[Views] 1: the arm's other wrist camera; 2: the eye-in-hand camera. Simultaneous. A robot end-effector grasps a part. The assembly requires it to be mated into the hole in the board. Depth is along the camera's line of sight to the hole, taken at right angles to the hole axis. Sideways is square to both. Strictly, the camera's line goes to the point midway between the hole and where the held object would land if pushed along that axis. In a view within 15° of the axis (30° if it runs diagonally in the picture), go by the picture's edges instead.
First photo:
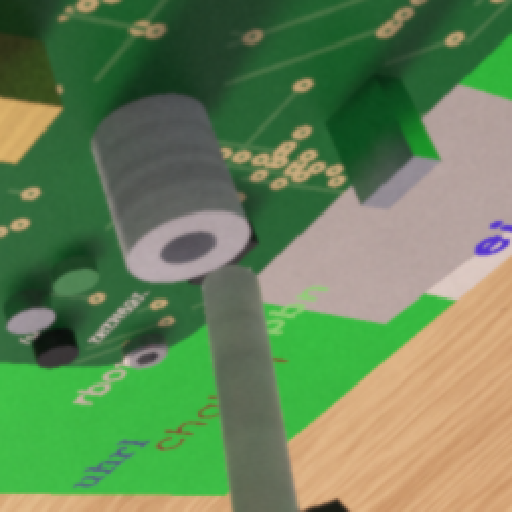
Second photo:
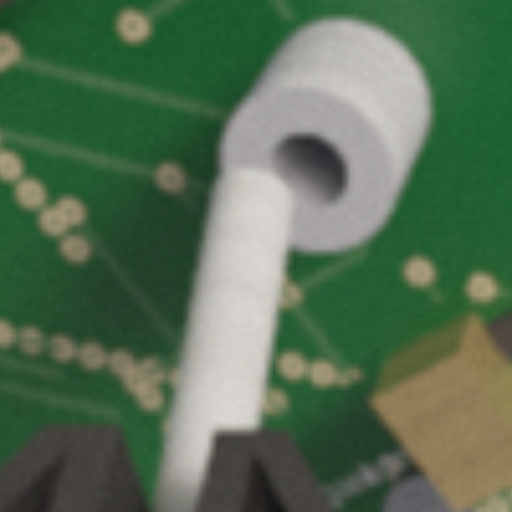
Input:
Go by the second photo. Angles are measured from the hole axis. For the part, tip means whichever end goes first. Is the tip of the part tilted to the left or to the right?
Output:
The tip is tilted to the left.
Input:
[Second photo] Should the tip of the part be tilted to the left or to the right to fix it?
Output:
The tip should be tilted to the right.
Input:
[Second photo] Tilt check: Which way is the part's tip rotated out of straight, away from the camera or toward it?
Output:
The tip is rotated 16° toward the camera.
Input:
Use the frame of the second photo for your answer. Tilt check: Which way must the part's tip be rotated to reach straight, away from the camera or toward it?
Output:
The tip must be rotated 16° away from the camera.
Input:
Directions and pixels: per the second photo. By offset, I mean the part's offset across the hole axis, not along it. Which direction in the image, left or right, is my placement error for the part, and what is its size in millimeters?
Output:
Left, 2.0 mm
